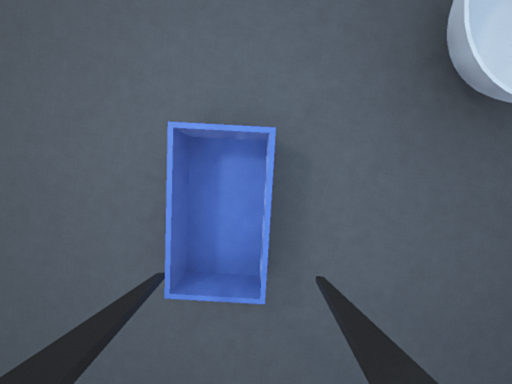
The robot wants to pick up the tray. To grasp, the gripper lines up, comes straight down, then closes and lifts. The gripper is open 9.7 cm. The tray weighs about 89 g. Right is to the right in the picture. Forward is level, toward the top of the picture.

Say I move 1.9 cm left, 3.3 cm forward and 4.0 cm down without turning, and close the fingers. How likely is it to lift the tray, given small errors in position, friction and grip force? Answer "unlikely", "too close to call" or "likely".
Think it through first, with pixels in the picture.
Open fingertips: (162, 212) and (280, 215)
Their height above the table: 3.1 cm
Way in: clear.
The fingers overlap it by 1.1 cm from their tips.
Width at the pads: 7.9 cm
Once gripped, the pads press on it head-on.
Weight: about 89 g
Center of mass: (223, 210), 0.6 cm horizontally from the middle of where it's gripped
The pads can hold that.
Answer: likely

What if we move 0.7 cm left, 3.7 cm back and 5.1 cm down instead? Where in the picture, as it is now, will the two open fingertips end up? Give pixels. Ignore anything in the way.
(184, 287) and (291, 289)

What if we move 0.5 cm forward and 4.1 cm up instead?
(125, 307) and (340, 312)
